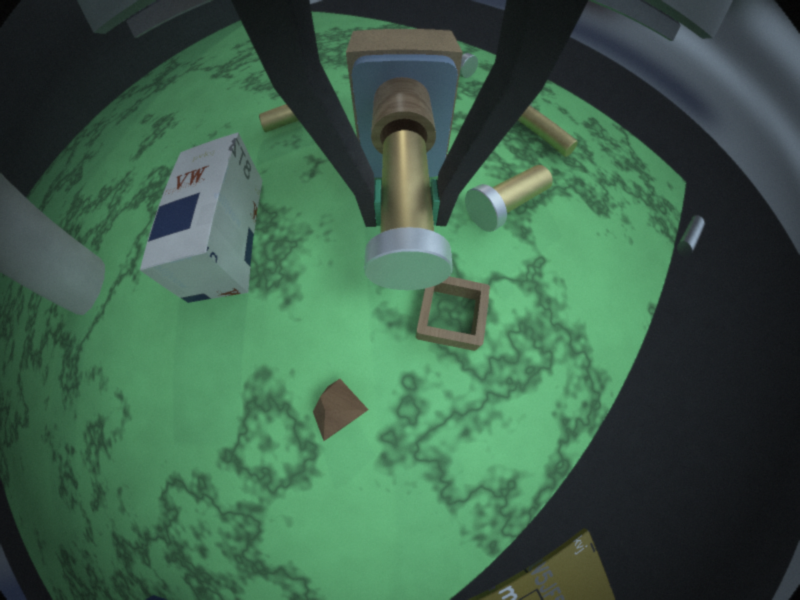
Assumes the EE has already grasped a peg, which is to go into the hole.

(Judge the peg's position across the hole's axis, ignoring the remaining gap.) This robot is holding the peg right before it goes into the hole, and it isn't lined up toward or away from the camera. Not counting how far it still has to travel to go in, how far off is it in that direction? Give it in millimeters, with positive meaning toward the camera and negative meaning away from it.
+1.5 mm
